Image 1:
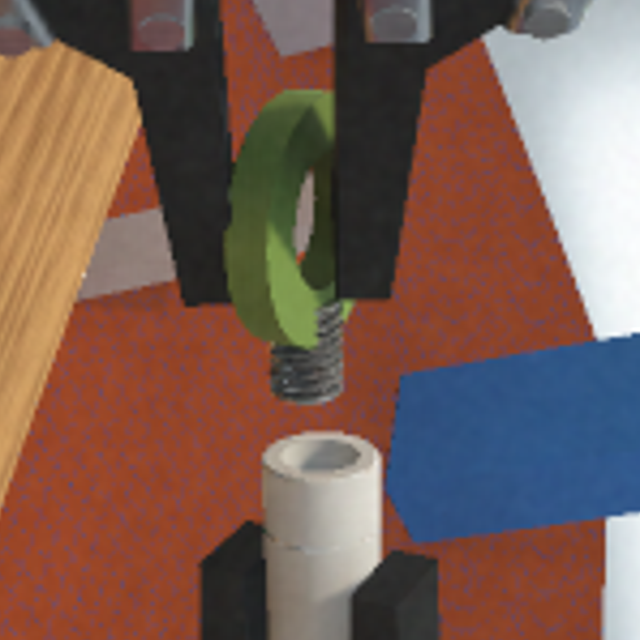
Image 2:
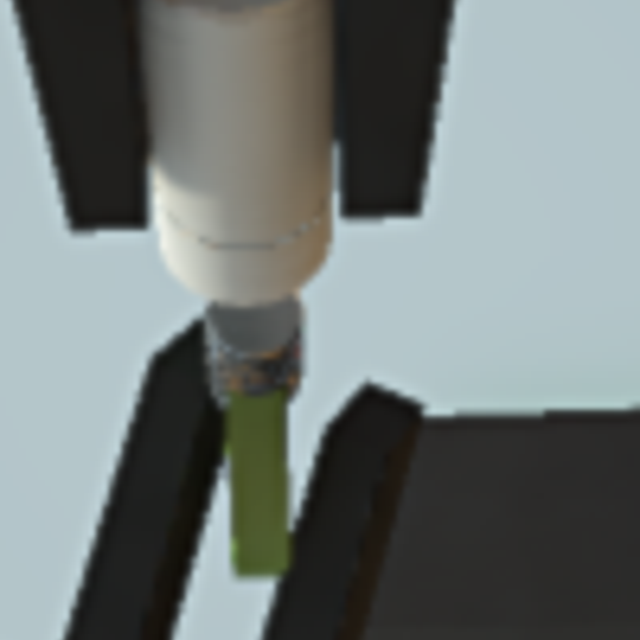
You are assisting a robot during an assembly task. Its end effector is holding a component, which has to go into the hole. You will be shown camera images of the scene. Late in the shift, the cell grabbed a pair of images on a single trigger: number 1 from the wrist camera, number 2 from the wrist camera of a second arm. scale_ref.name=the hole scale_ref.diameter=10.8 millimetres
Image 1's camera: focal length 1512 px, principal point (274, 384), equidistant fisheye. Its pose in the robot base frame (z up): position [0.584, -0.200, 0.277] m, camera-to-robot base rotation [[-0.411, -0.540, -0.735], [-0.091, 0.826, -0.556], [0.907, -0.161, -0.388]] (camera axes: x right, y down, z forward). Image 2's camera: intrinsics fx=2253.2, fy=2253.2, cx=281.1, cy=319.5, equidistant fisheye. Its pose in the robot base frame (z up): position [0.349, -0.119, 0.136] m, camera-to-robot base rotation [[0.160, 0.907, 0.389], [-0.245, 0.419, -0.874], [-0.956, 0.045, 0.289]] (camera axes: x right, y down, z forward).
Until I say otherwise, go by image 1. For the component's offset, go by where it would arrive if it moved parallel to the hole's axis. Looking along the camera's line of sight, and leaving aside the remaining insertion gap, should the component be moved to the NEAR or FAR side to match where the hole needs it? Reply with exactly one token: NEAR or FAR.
FAR
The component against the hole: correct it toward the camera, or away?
away
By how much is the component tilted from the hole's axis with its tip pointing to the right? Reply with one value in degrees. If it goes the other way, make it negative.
-1
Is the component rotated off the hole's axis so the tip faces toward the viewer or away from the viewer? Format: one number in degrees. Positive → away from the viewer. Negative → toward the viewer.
0
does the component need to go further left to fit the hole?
no
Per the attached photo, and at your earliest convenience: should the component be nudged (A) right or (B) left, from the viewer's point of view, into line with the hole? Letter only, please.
A
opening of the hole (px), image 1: (320, 455)
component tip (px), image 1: (306, 391)
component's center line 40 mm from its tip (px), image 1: (304, 96)
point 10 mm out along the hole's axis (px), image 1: (318, 388)
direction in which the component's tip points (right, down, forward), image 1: [0.01, 0.93, 0.37]
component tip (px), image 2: (255, 313)
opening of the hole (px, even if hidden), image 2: (246, 233)
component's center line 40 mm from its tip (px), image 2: (255, 486)
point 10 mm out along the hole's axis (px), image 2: (248, 287)
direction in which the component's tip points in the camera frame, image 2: [0.01, -0.49, -0.87]
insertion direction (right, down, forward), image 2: [-0.01, -0.50, -0.87]
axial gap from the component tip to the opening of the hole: 10 mm
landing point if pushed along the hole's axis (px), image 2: (252, 258)
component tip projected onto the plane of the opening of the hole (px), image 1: (308, 462)
